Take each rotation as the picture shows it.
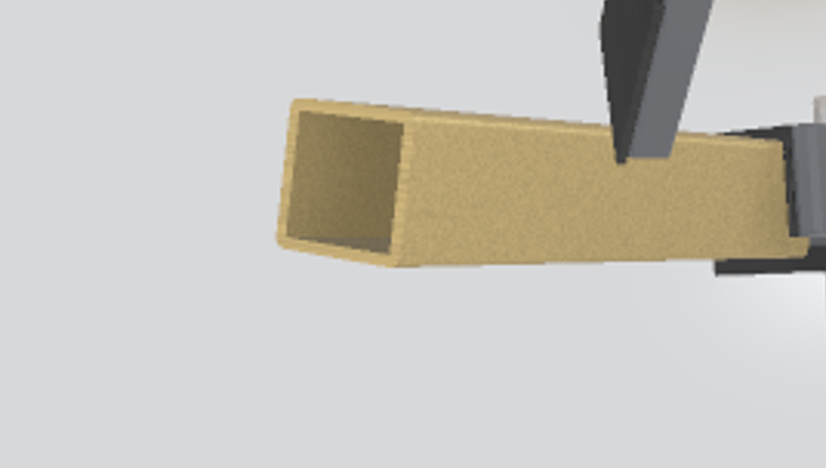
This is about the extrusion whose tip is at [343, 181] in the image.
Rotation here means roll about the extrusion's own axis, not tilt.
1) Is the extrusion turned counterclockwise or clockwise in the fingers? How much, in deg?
clockwise, 12 degrees
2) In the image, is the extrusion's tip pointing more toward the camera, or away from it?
toward
